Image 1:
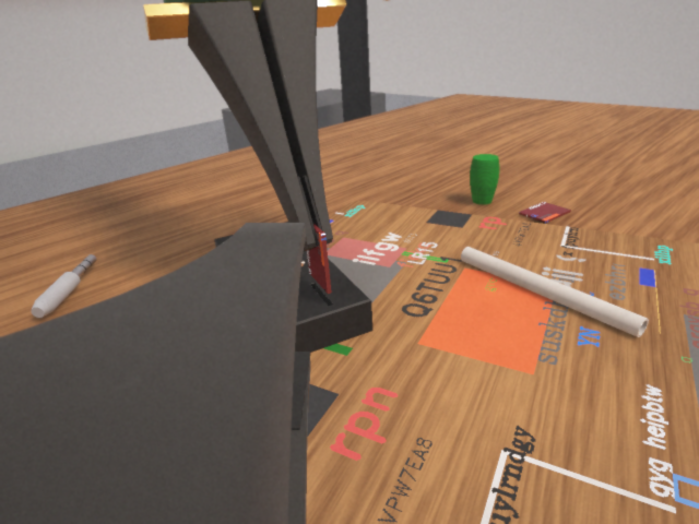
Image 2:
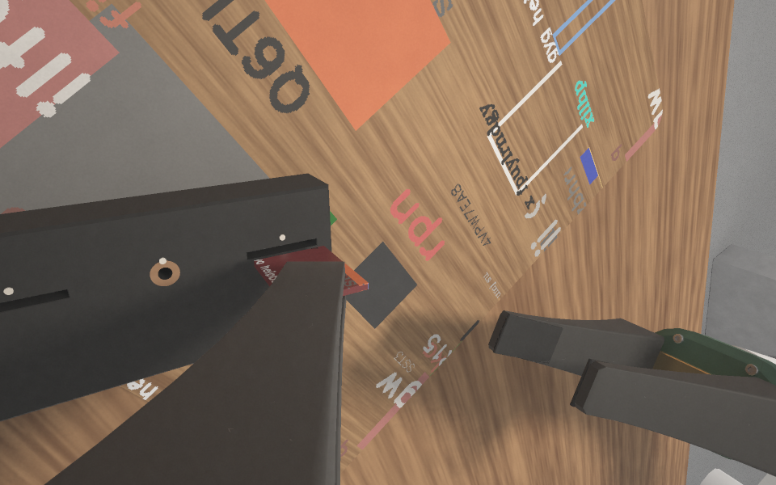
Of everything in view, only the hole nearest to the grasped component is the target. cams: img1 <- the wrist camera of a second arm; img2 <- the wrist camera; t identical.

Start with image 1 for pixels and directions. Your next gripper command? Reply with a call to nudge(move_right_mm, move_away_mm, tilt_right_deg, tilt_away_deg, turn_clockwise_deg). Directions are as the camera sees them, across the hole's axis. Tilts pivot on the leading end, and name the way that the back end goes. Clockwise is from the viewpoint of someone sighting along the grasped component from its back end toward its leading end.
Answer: nudge(0.0, 0.1, 0, 0, 0)
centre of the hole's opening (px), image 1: x=321, y=293
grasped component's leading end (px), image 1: x=320, y=282
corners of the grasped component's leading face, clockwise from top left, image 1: x=309, y=273, x=313, y=272, x=331, y=293, x=327, y=294
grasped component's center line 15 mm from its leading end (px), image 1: x=317, y=256
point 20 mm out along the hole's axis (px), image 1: x=317, y=259
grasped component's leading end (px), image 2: x=290, y=255
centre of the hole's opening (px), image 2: x=283, y=248
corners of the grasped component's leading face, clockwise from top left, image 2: x=253, y=260, x=323, y=245, x=323, y=251, x=254, y=266
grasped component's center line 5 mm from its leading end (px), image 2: x=295, y=261
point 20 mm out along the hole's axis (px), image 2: x=305, y=270
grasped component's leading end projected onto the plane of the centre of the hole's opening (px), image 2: x=283, y=248
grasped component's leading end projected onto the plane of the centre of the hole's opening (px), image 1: x=321, y=293
